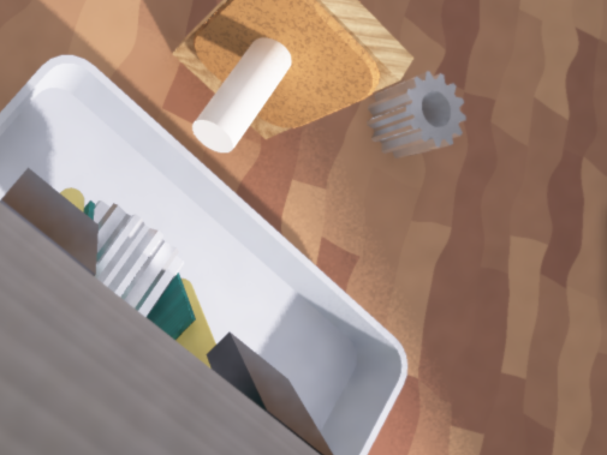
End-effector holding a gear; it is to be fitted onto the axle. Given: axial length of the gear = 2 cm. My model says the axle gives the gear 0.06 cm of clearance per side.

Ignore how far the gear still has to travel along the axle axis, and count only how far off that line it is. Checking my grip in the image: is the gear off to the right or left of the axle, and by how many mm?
Left, 1.1 mm
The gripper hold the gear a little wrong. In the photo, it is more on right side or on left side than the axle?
Left side
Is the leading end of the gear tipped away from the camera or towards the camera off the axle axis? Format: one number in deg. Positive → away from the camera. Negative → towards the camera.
0
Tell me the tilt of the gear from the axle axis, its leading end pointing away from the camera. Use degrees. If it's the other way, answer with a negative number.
0
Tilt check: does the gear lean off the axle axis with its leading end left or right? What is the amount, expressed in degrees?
0°
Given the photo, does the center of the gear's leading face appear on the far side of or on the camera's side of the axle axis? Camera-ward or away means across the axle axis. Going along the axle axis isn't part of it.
far side
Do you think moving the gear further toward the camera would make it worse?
No
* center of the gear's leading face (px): (137, 235)
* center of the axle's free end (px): (212, 136)
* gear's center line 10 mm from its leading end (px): (117, 262)
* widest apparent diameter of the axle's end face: 46 px
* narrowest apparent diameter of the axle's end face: 23 px
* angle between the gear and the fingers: 63°
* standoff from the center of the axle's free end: 37.1 mm
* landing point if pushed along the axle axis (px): (205, 140)
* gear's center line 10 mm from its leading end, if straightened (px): (117, 262)
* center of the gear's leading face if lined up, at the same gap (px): (143, 233)
